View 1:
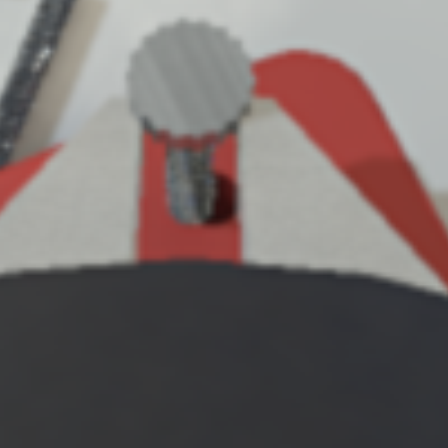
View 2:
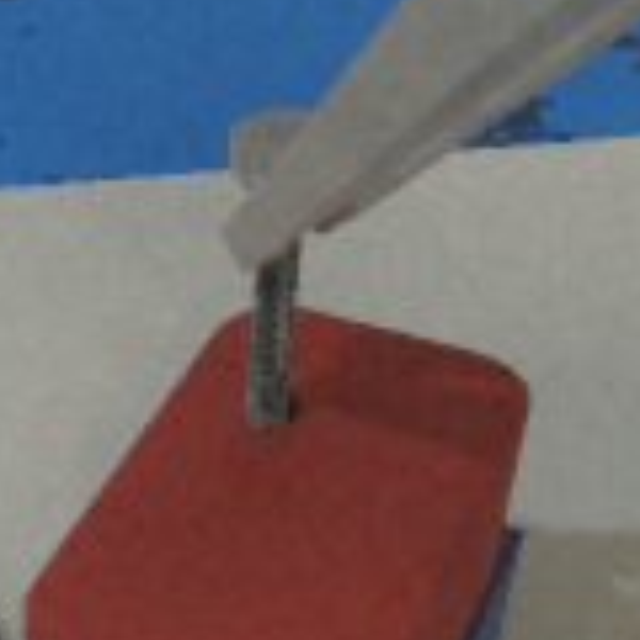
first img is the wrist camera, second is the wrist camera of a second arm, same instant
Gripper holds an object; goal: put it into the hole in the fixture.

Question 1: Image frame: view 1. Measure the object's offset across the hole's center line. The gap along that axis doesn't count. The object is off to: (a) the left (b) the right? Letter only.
a
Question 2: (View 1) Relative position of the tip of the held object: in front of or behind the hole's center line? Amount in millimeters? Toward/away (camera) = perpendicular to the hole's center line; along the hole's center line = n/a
in front, 0.8 mm
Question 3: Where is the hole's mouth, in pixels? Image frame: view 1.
(211, 198)
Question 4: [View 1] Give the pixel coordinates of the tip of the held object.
(189, 205)
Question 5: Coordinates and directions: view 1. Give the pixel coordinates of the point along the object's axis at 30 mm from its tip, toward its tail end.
(189, 103)
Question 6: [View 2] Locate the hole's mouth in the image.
(275, 408)
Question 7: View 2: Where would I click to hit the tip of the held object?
(265, 418)
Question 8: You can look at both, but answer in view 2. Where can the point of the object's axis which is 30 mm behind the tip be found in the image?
(283, 193)
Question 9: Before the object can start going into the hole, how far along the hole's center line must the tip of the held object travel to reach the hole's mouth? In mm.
0.2 mm
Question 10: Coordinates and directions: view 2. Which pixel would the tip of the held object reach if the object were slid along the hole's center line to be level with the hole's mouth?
(264, 419)
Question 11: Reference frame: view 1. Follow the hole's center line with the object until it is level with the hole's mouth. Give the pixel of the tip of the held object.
(189, 205)
